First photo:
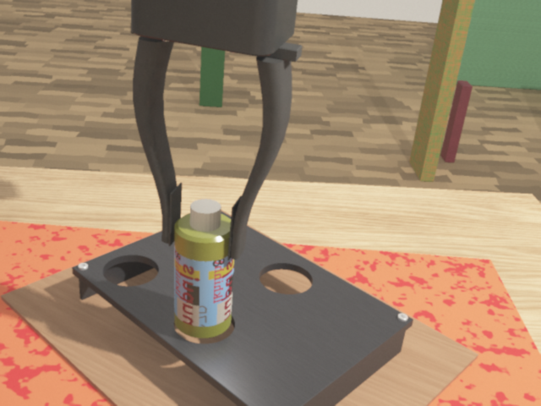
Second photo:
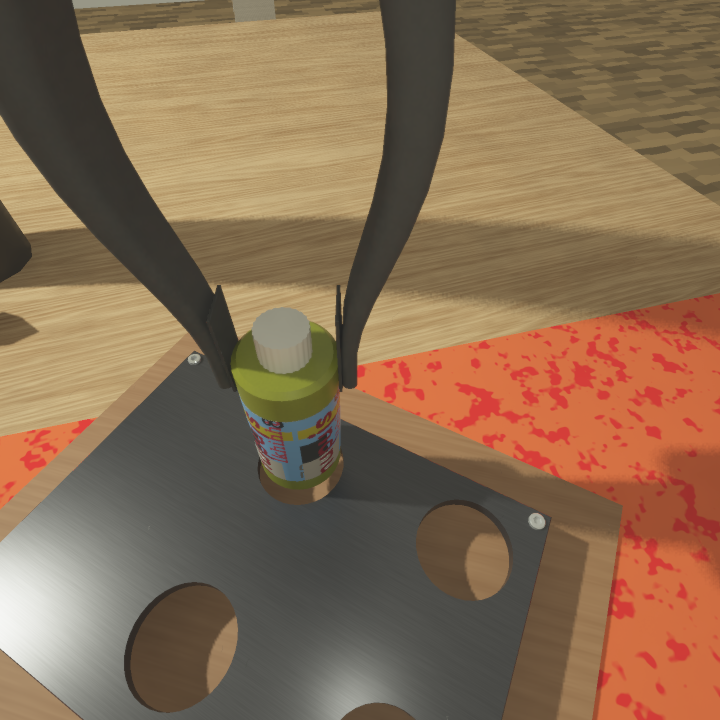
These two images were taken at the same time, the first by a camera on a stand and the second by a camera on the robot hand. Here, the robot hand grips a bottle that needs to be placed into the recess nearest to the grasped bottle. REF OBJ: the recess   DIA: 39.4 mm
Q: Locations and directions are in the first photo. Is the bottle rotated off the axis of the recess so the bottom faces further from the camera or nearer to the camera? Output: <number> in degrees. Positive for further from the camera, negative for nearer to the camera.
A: 0
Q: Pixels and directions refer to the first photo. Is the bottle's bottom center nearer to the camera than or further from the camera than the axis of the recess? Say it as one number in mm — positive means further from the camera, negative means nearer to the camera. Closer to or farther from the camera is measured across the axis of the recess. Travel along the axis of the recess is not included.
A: -2.7
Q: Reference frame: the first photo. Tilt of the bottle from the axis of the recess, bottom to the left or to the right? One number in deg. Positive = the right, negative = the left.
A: 1
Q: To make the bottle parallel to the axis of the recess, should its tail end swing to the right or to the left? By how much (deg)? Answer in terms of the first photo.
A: right, 1 degree
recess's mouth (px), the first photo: [204, 323]
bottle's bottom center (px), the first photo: [202, 322]
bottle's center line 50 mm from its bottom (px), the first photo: [204, 256]
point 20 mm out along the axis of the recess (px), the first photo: [205, 298]
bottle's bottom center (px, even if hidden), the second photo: [301, 453]
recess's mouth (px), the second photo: [300, 462]
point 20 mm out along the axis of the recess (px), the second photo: [296, 441]
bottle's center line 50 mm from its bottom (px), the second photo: [291, 391]
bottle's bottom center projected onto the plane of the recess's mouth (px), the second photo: [302, 456]
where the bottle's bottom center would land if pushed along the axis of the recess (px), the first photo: [202, 326]
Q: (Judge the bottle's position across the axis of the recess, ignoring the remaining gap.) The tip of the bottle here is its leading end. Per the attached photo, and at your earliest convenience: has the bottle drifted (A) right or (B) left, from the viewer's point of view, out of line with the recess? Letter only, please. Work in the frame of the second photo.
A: A
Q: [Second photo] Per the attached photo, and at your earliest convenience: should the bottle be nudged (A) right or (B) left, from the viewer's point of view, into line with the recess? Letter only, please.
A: B
